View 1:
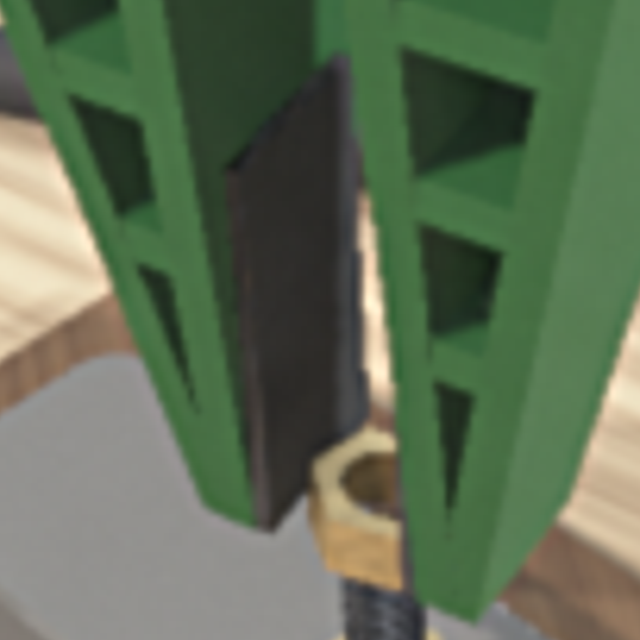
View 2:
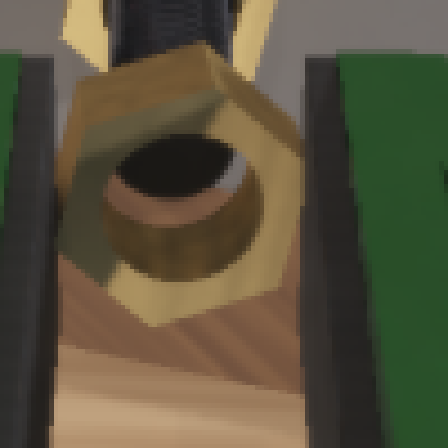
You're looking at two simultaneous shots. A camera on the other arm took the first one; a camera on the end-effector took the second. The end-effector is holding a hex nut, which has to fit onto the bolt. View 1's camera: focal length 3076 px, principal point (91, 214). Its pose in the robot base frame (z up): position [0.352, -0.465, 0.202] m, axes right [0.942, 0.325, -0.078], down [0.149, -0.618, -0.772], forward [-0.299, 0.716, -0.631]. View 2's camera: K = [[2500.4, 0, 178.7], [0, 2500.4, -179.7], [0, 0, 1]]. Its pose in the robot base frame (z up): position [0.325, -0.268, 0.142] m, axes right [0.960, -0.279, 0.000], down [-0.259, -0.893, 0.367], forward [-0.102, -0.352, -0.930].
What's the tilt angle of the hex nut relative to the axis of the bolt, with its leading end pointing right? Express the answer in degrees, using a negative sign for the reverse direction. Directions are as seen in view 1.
-7
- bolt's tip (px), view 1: (382, 542)
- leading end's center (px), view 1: (381, 536)
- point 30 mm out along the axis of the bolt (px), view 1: (373, 211)
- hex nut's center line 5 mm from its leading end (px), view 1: (388, 485)
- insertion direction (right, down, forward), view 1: [0.08, 0.77, 0.63]
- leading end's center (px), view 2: (170, 155)
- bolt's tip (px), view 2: (170, 143)
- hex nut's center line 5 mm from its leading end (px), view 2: (182, 207)
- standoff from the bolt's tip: 0.8 mm
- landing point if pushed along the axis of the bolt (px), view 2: (170, 146)
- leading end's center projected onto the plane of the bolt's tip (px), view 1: (381, 544)

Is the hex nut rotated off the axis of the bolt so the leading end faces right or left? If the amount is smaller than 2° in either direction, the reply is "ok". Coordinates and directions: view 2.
left

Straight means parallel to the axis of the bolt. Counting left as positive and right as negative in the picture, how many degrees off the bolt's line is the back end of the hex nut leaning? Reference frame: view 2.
-6°
